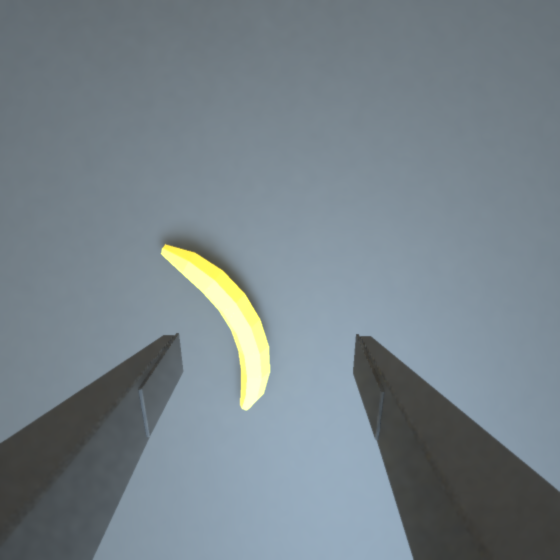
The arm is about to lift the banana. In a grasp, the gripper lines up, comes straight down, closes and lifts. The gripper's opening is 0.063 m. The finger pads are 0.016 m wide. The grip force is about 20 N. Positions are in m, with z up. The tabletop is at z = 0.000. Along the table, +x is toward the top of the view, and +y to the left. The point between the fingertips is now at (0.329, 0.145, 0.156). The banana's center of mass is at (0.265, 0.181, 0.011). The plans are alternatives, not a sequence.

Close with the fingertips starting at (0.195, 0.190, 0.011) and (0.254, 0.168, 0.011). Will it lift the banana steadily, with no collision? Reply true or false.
false

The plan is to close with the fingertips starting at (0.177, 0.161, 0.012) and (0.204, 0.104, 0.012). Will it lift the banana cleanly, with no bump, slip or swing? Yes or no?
No

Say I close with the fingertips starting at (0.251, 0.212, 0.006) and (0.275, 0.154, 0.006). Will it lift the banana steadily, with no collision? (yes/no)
yes

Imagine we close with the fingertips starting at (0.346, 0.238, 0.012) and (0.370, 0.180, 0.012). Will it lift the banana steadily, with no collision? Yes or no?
No

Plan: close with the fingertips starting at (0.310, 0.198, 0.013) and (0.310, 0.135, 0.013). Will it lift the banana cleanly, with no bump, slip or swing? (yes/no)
no
